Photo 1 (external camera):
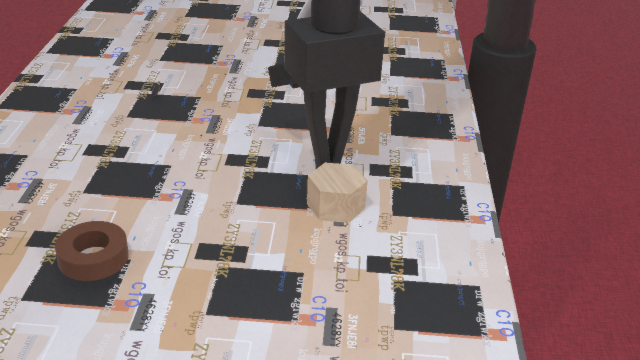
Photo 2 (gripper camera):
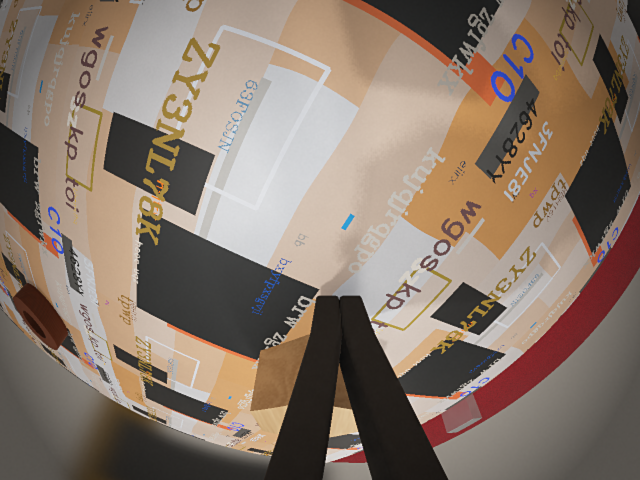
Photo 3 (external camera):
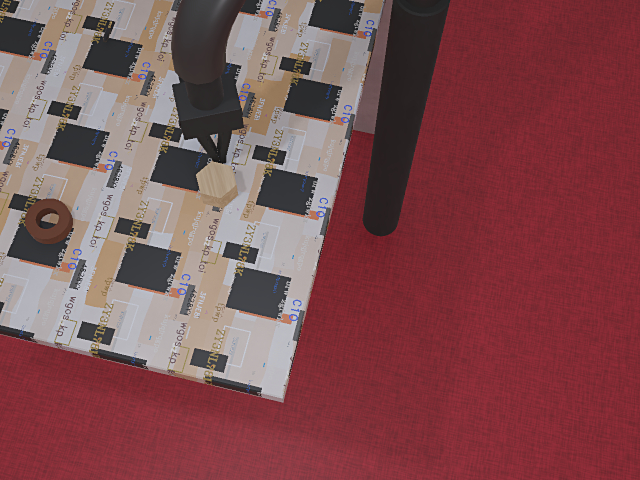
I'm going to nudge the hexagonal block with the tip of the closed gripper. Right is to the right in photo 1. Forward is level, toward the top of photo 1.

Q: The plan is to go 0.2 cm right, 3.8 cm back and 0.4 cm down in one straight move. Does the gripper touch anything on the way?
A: Yes
